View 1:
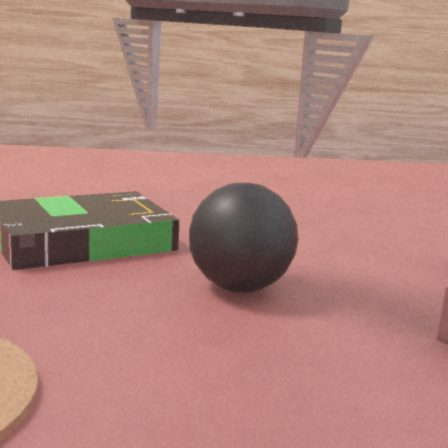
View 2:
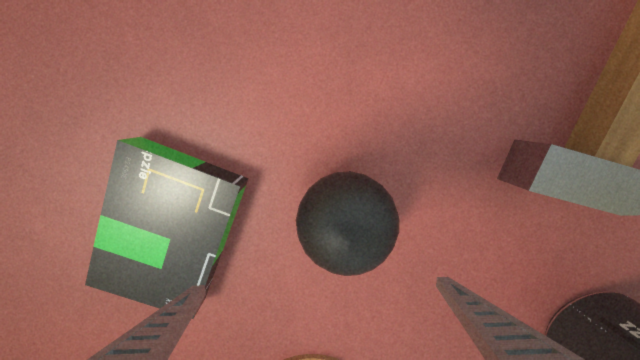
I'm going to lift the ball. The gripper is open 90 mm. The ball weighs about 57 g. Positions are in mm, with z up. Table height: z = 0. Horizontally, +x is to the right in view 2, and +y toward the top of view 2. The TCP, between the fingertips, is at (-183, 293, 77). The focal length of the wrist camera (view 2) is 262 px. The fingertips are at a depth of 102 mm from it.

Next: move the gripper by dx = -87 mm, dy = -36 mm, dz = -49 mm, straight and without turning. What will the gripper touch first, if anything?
Nothing

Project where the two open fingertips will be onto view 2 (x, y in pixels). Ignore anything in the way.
(98, 289) and (249, 284)
